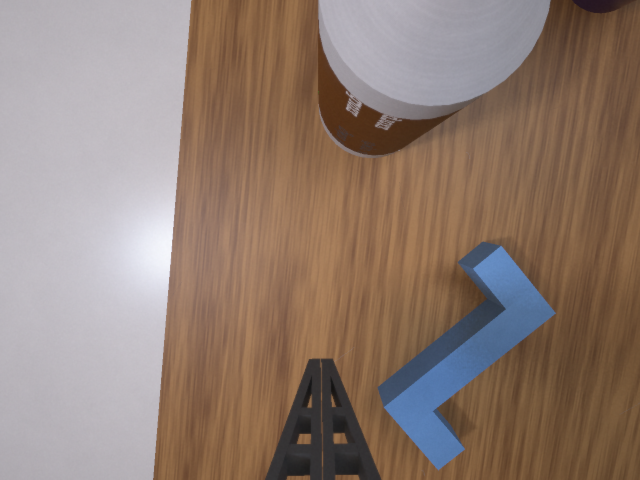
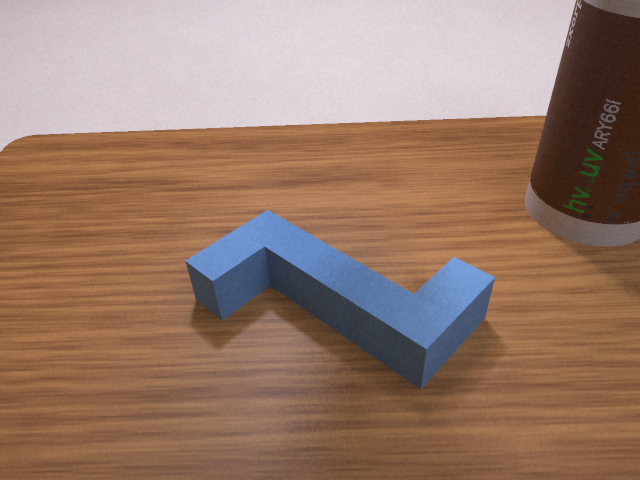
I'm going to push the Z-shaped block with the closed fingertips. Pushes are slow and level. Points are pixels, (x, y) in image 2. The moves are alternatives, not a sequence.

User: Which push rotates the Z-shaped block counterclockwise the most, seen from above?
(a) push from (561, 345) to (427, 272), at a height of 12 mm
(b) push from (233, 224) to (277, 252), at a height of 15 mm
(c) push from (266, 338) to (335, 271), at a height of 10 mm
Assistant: (a)
